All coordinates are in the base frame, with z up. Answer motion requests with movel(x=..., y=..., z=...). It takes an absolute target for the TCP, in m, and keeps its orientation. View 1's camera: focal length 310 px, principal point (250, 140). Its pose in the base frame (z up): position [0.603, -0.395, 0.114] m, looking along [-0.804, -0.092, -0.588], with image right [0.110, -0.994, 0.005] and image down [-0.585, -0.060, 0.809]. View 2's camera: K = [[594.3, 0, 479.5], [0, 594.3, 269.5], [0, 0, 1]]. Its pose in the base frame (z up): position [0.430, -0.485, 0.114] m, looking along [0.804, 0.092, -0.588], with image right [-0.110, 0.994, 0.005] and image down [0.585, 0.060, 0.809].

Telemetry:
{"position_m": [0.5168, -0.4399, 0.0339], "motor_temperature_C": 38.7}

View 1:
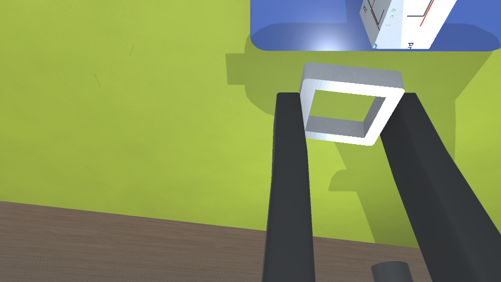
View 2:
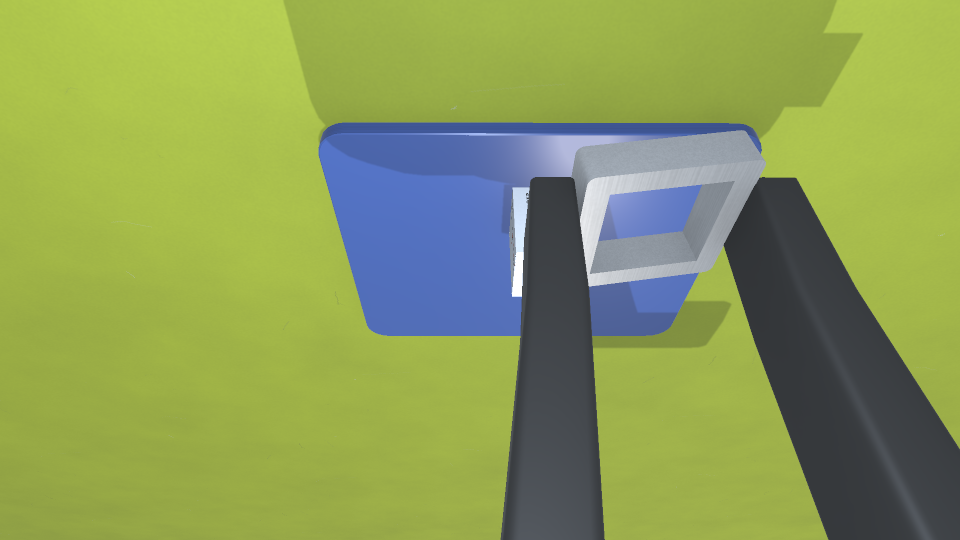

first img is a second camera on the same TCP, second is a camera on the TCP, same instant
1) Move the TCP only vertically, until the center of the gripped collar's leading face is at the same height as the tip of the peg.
movel(x=0.5168, y=-0.4399, z=0.0310)
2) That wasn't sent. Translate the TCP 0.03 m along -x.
movel(x=0.4868, y=-0.4399, z=0.0339)
